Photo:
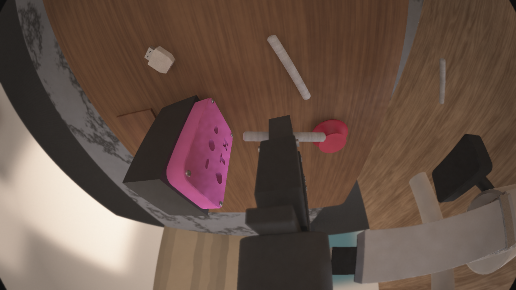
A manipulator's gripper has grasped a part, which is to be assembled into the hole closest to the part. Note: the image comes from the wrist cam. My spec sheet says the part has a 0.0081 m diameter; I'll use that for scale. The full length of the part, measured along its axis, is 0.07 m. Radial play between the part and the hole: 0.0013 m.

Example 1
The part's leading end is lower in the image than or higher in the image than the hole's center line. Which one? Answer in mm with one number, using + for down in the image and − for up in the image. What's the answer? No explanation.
-1.7
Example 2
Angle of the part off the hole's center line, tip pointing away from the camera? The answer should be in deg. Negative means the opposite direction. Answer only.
-14
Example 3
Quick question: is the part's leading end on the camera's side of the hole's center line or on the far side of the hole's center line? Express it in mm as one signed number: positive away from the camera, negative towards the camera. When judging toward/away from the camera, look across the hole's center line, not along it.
1.7
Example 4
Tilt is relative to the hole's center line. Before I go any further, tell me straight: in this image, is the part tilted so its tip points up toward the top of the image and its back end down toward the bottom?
Yes
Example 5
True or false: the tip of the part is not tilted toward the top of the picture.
False
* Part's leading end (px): [243, 136]
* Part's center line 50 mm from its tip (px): [303, 136]
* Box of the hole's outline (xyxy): [208, 139, 214, 151]
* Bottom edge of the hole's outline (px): [213, 151]
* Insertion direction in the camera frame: [-0.96, 0.18, 0.24]
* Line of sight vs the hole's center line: 62°
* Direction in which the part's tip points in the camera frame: [-1.00, 0.00, -0.01]
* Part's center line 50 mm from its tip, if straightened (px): [304, 124]
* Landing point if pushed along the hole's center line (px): [212, 142]
